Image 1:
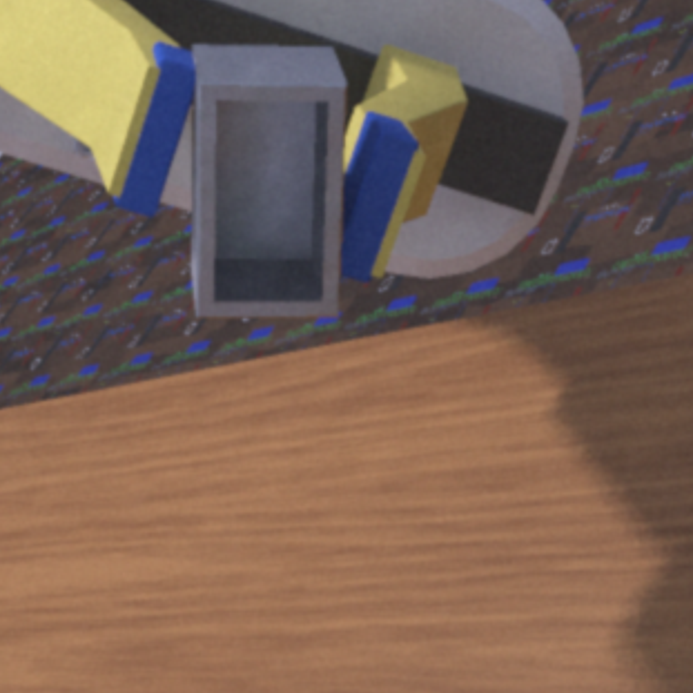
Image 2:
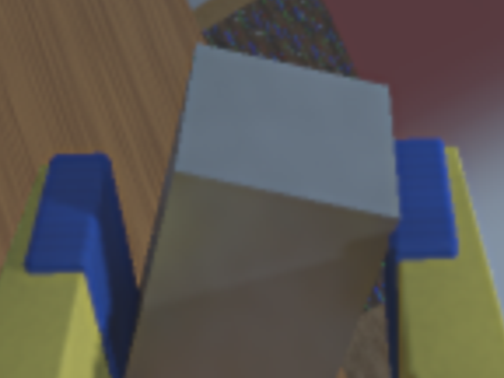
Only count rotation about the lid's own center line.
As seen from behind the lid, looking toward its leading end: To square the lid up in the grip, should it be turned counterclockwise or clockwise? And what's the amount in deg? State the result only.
counterclockwise, 18 deg
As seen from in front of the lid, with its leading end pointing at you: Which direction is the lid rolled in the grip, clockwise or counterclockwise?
counterclockwise
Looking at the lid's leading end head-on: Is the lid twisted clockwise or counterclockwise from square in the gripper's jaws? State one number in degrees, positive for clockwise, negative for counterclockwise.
-18
